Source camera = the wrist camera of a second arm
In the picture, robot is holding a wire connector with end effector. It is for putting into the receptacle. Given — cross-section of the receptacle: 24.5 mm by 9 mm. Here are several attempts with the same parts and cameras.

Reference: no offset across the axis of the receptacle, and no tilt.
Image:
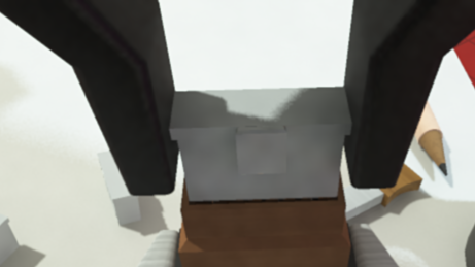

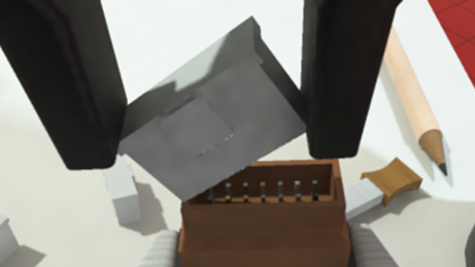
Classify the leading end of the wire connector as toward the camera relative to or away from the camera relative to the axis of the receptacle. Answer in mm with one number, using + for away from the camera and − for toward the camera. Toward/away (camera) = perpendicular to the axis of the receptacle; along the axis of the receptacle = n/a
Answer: 0.4
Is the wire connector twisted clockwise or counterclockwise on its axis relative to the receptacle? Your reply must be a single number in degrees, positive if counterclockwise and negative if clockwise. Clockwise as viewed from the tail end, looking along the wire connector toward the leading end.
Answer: 1
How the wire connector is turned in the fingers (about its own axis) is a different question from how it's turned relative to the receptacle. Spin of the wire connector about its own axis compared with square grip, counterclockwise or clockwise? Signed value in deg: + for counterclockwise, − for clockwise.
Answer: 0
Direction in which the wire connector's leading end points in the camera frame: [0.56, 0.49, 0.66]

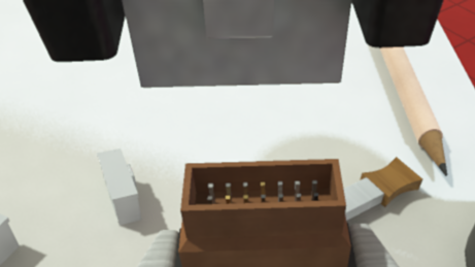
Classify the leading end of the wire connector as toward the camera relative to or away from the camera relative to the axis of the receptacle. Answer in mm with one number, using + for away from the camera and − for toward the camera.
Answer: -4.6
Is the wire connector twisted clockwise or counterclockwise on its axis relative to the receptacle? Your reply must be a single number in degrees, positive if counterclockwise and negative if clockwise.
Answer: 1
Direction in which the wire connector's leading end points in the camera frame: [-0.01, 0.62, 0.78]

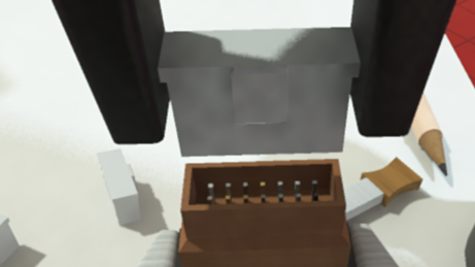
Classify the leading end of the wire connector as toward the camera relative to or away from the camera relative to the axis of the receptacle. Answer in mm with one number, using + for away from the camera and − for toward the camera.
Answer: 0.2
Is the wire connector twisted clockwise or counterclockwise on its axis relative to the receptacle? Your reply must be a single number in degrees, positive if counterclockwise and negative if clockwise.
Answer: 0
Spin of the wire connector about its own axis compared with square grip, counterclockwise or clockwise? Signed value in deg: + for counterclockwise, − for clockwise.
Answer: 0
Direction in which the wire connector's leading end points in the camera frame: [0.01, 0.61, 0.79]

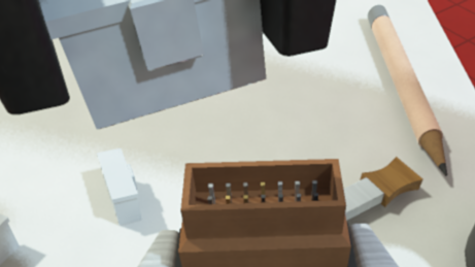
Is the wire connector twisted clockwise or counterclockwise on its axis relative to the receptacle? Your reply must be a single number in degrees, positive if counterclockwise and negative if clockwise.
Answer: 21
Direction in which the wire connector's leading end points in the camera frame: [0.07, 0.61, 0.79]
